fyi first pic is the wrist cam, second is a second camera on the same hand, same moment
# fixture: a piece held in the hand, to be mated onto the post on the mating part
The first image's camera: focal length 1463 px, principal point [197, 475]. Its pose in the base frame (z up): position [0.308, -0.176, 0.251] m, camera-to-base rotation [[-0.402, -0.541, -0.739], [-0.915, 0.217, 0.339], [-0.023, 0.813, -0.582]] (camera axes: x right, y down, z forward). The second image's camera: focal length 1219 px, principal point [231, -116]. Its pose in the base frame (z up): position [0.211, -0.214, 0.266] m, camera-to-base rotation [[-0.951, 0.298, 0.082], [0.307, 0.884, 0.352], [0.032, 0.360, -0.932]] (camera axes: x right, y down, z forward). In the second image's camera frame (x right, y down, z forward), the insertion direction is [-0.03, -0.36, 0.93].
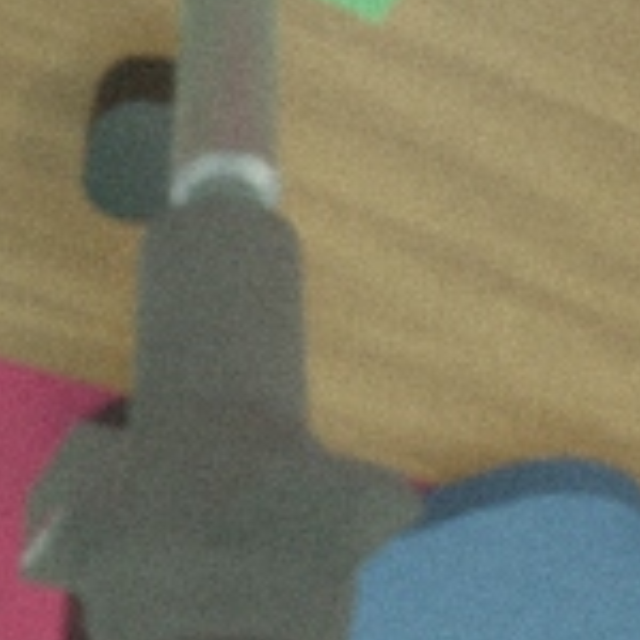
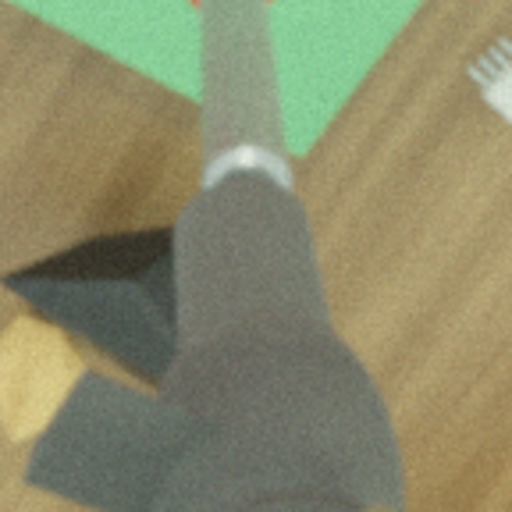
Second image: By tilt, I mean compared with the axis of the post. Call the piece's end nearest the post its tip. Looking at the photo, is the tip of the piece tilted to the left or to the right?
To the left.

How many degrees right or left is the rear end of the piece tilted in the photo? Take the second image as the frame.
2° right.

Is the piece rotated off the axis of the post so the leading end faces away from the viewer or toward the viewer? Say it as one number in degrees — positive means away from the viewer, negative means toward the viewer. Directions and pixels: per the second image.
0

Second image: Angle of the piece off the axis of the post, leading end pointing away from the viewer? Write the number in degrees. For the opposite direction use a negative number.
0
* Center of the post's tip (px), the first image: [226, 204]
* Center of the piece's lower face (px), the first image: [220, 251]
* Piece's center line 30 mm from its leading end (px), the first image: [219, 575]
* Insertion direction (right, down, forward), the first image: [0.02, -0.81, 0.58]
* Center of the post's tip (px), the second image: [247, 192]
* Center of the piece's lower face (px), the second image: [242, 233]
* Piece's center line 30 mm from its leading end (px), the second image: [274, 481]
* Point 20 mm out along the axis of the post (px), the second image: [257, 329]
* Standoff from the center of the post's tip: 6 mm
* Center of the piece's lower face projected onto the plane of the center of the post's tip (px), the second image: [240, 195]
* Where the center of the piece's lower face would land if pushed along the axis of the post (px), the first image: [221, 198]

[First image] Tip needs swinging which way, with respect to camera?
Away from the camera.
